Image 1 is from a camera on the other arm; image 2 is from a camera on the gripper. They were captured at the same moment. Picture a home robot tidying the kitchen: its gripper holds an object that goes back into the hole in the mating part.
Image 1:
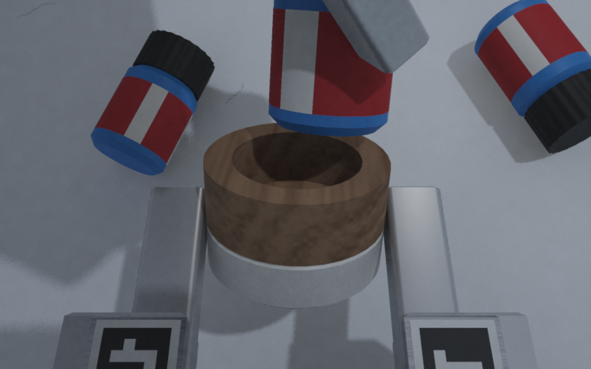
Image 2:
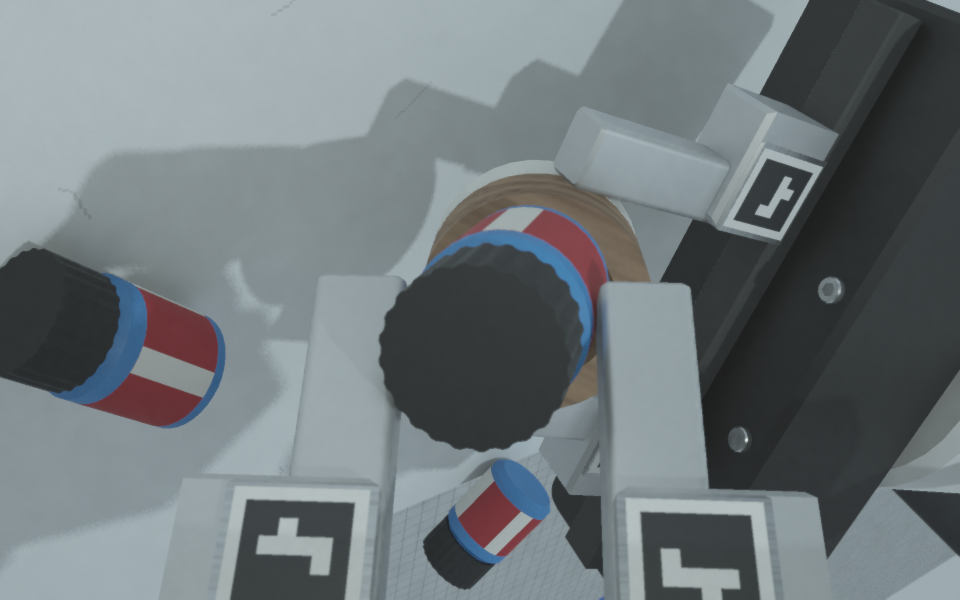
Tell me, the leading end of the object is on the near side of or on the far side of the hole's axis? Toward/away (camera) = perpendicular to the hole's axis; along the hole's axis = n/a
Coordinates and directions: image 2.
Near side
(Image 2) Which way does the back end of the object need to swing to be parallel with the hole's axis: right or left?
Right
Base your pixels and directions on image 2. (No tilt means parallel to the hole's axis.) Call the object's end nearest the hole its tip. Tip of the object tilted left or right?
Right
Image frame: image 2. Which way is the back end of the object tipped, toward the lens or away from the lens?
Toward the lens
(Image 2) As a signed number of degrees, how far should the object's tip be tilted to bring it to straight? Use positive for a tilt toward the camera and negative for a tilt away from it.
+6°
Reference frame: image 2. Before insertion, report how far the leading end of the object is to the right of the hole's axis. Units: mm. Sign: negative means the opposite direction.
-0.5
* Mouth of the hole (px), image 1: [297, 157]
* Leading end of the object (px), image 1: [327, 125]
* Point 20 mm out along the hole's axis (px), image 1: [300, 61]
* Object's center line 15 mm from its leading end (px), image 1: [332, 50]
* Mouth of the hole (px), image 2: [535, 306]
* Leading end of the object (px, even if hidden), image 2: [531, 280]
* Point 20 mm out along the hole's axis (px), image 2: [535, 358]
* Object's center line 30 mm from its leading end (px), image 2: [490, 335]
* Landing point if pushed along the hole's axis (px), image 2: [531, 267]
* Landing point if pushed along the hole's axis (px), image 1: [325, 151]
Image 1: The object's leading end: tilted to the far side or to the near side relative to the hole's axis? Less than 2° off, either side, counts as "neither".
Near side
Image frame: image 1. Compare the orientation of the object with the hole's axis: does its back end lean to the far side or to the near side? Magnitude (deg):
Far side, 12°
